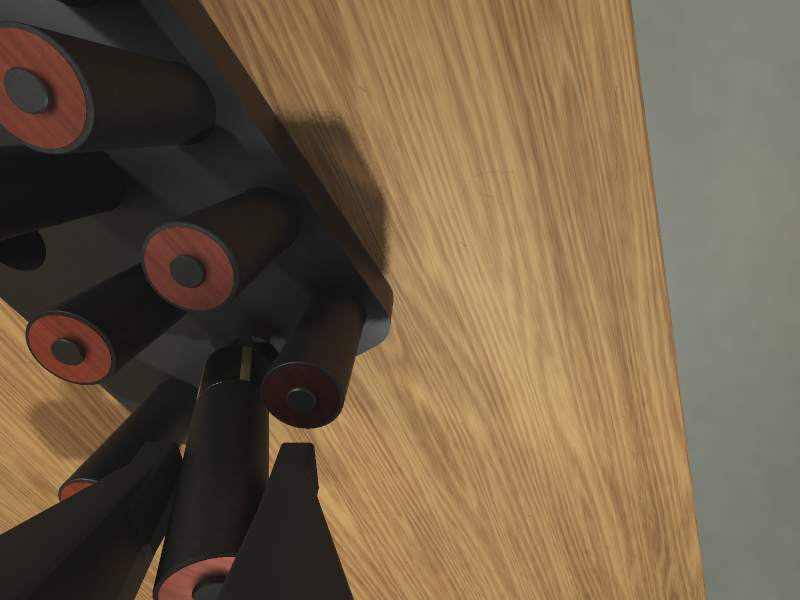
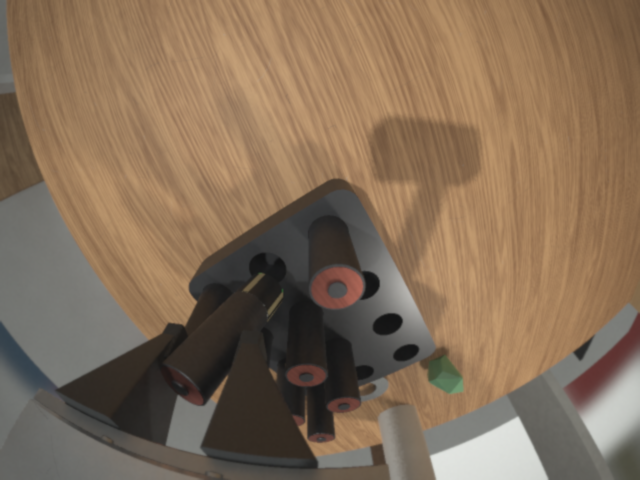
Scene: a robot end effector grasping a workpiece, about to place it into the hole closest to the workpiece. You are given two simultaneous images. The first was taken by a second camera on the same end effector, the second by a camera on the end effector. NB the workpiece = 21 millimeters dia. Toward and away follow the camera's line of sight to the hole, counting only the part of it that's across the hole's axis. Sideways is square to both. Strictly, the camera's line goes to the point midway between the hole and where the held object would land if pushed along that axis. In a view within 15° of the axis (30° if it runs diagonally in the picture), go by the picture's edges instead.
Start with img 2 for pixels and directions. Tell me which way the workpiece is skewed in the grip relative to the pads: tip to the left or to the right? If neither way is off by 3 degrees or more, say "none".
right
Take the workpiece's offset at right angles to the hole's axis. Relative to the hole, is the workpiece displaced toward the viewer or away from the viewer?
Away from the viewer
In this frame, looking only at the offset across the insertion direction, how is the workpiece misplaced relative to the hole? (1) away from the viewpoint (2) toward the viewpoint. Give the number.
1
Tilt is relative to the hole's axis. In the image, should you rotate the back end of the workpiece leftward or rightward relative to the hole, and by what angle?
Rightward, 19°
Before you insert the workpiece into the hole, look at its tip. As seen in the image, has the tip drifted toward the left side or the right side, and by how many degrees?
The right side, 19 degrees
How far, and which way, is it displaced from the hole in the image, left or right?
2 mm right
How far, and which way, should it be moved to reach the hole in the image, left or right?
2 mm left
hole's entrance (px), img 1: (253, 360)
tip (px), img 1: (237, 369)
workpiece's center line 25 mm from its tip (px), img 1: (231, 421)
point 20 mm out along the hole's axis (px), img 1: (231, 392)
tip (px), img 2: (265, 290)
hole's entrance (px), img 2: (267, 269)
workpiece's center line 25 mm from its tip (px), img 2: (241, 317)
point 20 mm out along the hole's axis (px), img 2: (262, 290)
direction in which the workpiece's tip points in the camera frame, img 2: [0.27, -0.35, 0.90]
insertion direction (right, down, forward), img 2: [-0.05, -0.44, 0.90]
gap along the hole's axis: 13 mm
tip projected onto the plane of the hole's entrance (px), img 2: (268, 276)
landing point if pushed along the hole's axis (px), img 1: (251, 349)
